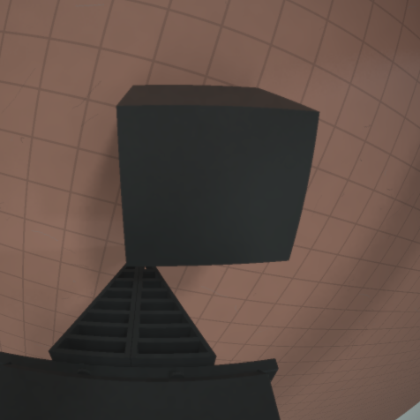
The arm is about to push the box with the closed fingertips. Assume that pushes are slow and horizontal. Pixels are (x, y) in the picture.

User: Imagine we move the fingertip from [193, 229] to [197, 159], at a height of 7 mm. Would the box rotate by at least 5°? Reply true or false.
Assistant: false
